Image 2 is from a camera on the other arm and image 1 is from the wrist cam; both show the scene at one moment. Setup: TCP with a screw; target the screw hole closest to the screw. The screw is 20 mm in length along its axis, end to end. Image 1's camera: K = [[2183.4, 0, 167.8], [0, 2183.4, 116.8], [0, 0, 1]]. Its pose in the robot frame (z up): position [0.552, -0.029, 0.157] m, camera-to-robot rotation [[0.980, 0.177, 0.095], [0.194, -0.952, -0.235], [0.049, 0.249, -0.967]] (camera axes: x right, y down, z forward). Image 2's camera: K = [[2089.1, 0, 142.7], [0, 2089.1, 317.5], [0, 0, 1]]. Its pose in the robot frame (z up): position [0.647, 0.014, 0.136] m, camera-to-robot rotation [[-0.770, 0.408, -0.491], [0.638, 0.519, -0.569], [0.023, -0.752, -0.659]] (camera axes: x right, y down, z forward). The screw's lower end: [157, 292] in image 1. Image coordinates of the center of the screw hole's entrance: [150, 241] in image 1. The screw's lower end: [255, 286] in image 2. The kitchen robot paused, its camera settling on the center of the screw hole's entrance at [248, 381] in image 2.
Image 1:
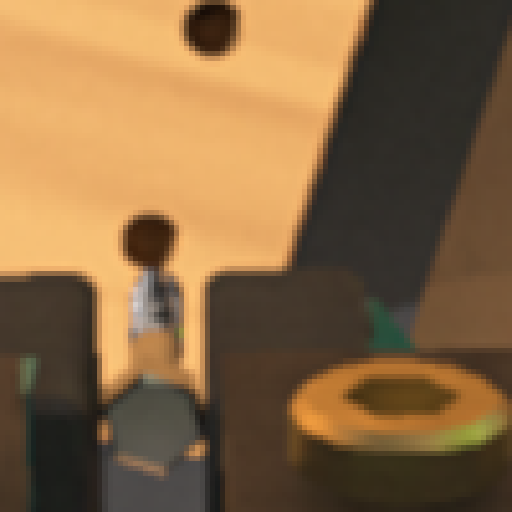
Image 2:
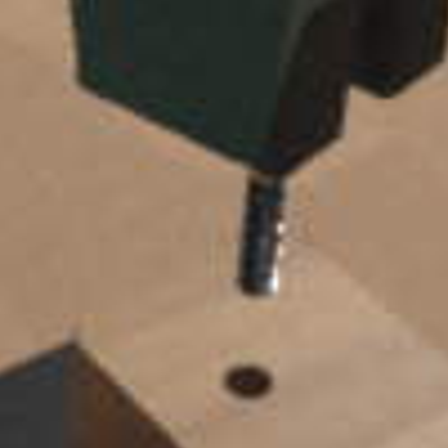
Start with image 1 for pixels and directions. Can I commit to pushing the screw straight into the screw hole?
Not yet. Tilt the screw's back end 3 degrees to the right, pivoting on its tip. Then guide it straight in.

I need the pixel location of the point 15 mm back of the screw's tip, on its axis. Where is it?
[154, 388]

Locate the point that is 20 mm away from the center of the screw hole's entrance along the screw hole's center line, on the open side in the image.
[165, 357]

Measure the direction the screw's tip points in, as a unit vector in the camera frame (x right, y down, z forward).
[0.01, -0.25, 0.97]

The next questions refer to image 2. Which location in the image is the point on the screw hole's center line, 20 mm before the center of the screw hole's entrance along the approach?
[264, 171]

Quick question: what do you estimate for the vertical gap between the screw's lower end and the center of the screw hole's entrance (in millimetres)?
10 mm

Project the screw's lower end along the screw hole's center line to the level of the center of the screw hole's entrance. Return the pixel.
[247, 381]

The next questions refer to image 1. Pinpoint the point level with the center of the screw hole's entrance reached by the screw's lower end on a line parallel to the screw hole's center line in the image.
[150, 241]
